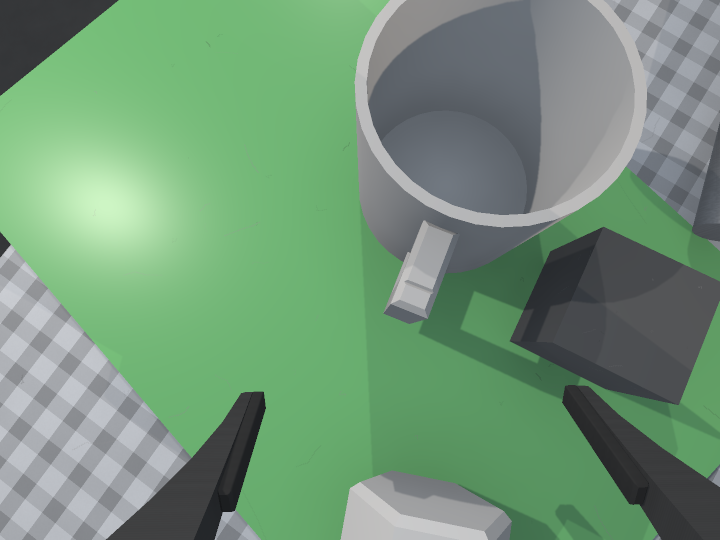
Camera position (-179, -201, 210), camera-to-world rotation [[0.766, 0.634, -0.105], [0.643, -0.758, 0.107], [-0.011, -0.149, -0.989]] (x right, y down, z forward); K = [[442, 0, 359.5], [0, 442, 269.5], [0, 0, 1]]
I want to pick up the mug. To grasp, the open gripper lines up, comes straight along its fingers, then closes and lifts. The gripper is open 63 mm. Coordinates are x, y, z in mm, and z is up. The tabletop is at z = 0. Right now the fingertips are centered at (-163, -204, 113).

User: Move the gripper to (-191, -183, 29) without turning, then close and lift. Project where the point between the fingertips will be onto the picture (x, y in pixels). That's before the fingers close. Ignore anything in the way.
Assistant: (372, 283)

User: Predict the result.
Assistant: It's held firmly, and lifts cleanly.

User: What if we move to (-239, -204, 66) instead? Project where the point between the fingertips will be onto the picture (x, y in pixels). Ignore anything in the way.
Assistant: (223, 228)

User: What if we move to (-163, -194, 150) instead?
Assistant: (491, 373)
